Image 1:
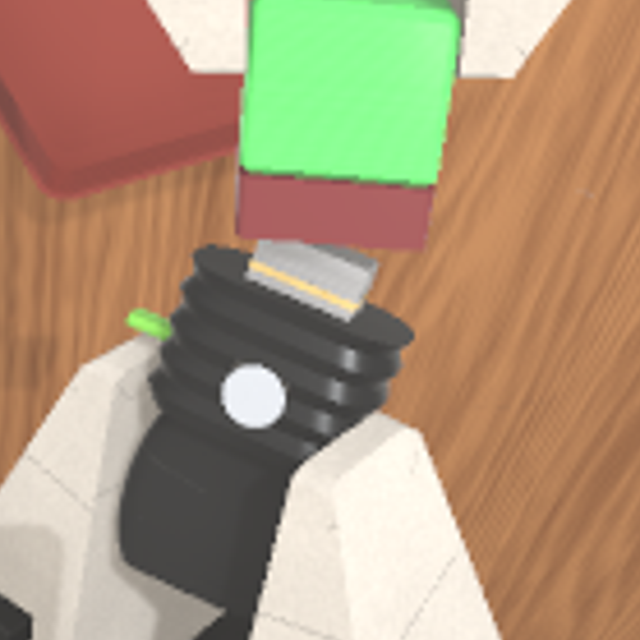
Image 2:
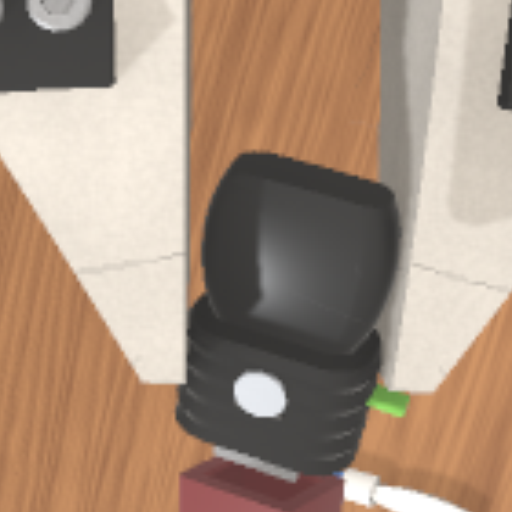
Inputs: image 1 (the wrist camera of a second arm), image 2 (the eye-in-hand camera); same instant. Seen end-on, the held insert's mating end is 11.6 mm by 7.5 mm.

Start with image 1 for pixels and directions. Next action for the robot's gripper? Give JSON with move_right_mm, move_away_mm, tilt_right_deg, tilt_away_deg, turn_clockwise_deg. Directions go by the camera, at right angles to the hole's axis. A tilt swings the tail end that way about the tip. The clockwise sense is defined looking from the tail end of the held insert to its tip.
{"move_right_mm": -0.1, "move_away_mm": 0.1, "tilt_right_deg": 14, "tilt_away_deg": 15, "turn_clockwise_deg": 18}

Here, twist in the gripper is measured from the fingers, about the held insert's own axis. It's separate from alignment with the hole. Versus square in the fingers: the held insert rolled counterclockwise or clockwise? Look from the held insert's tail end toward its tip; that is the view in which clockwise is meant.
Clockwise
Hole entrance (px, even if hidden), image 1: (327, 212)
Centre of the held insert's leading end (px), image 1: (323, 244)
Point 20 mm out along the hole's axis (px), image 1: (307, 377)
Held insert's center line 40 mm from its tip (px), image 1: (197, 567)
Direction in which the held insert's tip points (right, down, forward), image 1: [0.34, -0.84, -0.42]
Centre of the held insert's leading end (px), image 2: (263, 452)
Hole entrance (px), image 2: (262, 476)
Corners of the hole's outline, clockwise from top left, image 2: (206, 473), (244, 455), (318, 479), (282, 499)
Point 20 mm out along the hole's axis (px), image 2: (268, 337)
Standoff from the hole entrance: 3.6 mm
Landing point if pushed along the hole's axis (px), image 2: (261, 476)
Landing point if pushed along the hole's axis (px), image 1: (327, 213)

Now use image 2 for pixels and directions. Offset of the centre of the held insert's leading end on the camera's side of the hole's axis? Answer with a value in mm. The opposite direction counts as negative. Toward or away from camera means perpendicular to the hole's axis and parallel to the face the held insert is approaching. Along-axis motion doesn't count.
0.0
